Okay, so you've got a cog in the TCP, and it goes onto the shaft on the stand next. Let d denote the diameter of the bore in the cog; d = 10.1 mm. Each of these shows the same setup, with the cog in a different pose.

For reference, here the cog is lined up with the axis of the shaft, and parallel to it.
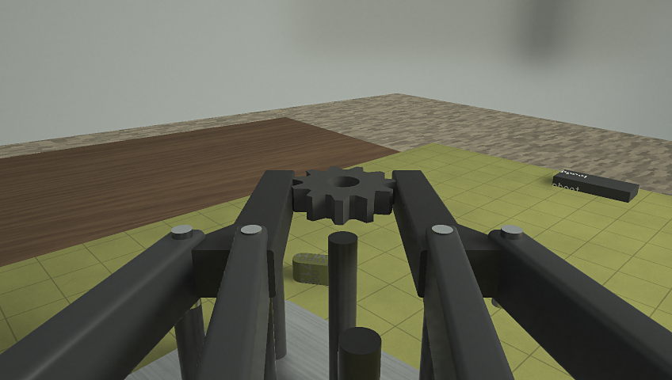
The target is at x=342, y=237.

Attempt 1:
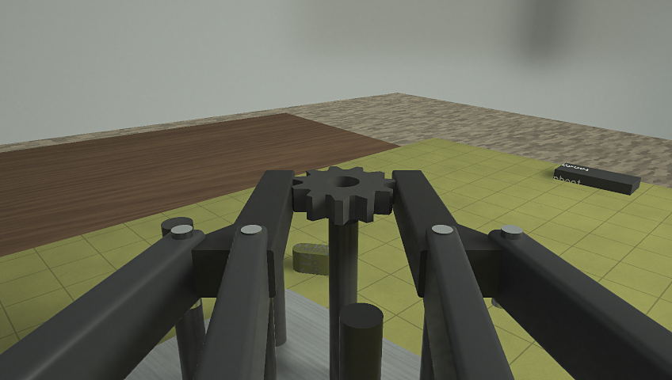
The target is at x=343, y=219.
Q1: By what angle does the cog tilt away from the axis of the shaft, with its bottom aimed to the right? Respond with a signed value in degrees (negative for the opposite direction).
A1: 0

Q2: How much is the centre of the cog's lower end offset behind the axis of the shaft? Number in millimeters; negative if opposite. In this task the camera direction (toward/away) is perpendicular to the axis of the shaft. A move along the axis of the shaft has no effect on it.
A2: -0.2
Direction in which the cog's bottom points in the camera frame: [0.00, 0.94, 0.35]
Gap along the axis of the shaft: 5.1 mm

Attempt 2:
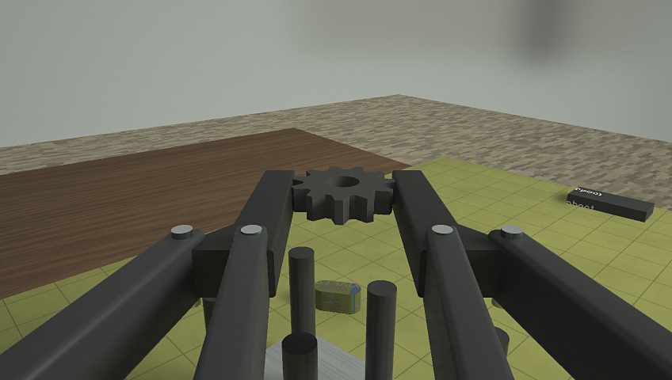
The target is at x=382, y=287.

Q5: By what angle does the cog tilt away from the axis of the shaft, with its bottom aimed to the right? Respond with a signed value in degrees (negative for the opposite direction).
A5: 0

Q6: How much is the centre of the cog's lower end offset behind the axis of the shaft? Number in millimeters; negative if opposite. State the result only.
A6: +5.7
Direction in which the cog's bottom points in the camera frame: [0.00, 0.94, 0.35]
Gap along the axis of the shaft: 25.9 mm

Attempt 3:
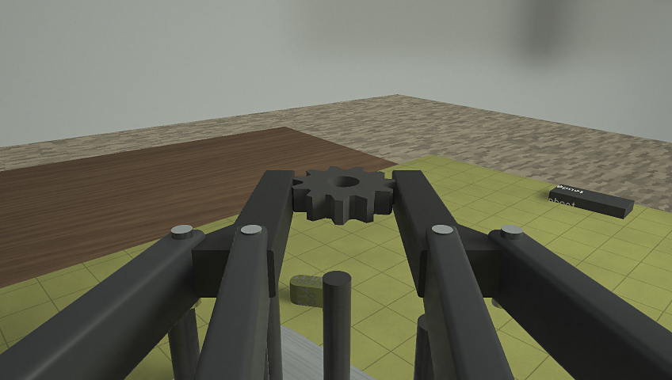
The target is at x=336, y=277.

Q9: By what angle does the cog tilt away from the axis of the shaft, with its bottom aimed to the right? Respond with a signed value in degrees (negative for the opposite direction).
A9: 0

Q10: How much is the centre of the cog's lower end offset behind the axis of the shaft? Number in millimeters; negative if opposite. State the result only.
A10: +1.5
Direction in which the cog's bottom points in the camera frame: [0.00, 0.94, 0.35]
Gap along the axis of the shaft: 25.2 mm

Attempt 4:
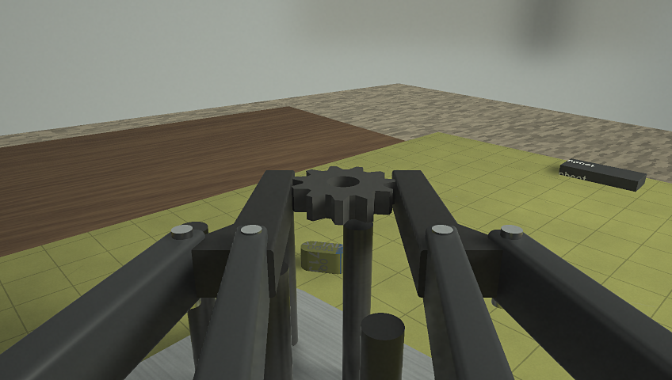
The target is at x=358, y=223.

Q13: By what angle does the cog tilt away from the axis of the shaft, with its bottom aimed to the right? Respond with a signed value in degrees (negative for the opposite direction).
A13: 0

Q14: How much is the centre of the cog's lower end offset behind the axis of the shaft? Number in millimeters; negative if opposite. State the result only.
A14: +0.3
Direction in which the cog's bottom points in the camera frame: [0.00, 0.94, 0.35]
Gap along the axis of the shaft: 6.6 mm

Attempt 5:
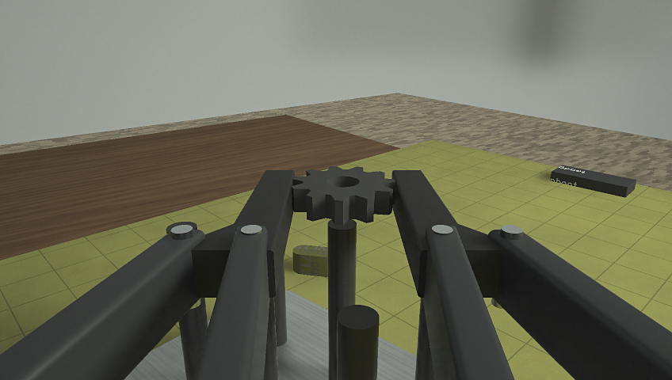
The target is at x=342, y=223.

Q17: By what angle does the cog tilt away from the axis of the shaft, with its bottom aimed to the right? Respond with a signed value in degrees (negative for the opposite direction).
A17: 0

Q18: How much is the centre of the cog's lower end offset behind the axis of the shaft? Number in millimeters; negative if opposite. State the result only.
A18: -4.8
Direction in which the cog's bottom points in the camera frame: [0.00, 0.94, 0.35]
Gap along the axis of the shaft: 8.7 mm
